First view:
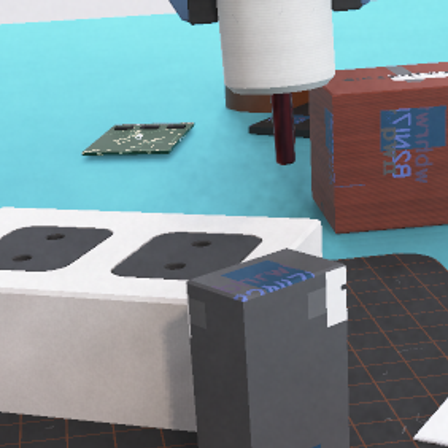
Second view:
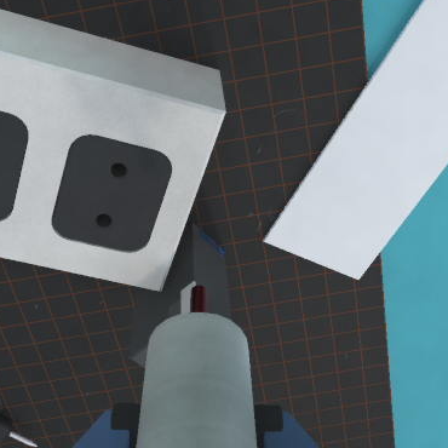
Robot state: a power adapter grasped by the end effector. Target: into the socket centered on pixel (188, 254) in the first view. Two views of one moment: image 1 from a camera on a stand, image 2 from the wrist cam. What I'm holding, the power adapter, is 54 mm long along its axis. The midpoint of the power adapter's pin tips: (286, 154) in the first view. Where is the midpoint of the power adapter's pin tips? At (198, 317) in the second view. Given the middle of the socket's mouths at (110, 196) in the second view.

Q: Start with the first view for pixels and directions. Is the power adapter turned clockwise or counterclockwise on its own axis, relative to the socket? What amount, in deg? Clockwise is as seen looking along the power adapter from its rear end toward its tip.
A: counterclockwise, 16 deg
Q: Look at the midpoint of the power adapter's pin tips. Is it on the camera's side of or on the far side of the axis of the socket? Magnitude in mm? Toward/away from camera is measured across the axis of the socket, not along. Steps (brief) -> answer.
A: The first view: tip at (286, 154), socket at (188, 254)
The second view: tip at (198, 317), socket at (110, 196)
Let g be the gap along the axis, d the offset away from the first view's camera, and s the offset to the right in the first view
s ≈ 25.1 mm
In the first view it looks 21.2 mm out along the axis: 0.95 g + 0.3 d - 0.01 s = 21.2
In the second view it looks 28.0 mm out along the axis: 0.57 g - 0.79 d - 0.22 s = 28.0
Solving: g = 29.3 mm, d = -21.3 mm
Final answer: camera's side, 21.3 mm
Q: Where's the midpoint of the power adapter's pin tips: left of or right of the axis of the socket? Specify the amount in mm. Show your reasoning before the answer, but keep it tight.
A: Tip at (286, 154), socket at (188, 254)
Gap along the axis ≈ 29.2 mm
Pushed straight in, it lands at (291, 275)
Its miss has a component of 100.9 px right
Scale that way ≈ 4.03 px/mm
Offset = 100.9 / 4.03 = 25.0 mm
Final answer: right, 25.0 mm
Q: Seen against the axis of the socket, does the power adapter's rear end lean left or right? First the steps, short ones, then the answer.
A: Tip at (286, 154)
30 mm back along its center line: (275, 18)
If it were straight, that would be at (280, 18)
The difference has a component of 4.8 px left
At about 4.56 px/mm, that's 4.8 / 4.56 = 1.1 mm
Its rear end leans asin(1.1 / 30) = 2° that way, so its tip points right
Final answer: left
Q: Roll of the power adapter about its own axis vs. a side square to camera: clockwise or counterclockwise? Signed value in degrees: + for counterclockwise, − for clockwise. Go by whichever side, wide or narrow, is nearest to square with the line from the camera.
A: -1
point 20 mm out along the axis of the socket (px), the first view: (182, 177)
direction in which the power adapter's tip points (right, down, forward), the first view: [0.09, 0.92, 0.38]
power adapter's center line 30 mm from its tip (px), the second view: (197, 417)
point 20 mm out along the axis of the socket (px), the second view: (102, 238)
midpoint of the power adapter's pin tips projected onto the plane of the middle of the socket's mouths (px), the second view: (196, 248)
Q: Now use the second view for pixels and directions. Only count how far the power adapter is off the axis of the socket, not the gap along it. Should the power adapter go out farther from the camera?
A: No
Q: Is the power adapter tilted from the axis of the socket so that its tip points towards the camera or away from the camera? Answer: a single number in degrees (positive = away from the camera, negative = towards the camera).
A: 1
